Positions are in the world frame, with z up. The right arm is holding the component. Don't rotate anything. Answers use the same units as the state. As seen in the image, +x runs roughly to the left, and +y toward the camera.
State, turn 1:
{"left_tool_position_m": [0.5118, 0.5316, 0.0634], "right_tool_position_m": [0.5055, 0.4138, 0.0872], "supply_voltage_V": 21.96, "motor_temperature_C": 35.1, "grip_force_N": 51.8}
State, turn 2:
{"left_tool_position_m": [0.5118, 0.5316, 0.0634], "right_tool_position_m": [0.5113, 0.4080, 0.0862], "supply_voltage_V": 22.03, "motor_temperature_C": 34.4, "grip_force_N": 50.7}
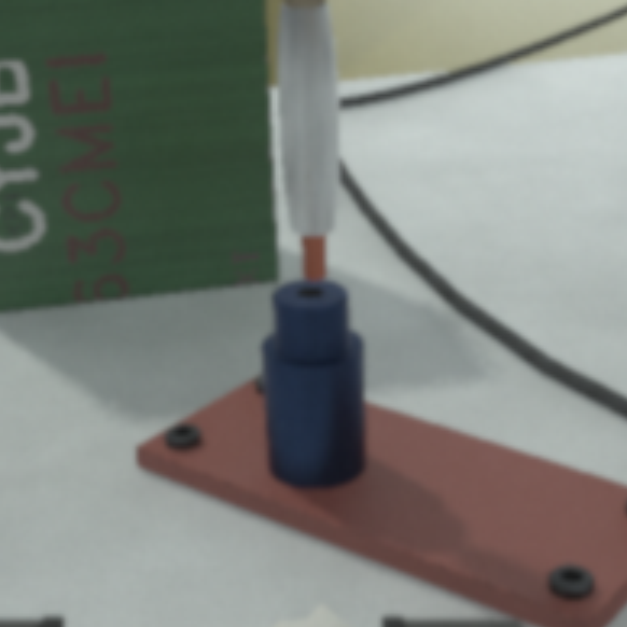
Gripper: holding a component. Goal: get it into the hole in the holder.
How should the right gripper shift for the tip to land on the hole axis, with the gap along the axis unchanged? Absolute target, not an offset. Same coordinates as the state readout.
[0.5121, 0.4076, 0.0862]

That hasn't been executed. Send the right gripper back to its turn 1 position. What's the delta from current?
[-0.0058, 0.0058, 0.0010]

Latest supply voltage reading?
22.03 V

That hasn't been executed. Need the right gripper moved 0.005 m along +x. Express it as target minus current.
[0.0050, 0.0000, 0.0000]
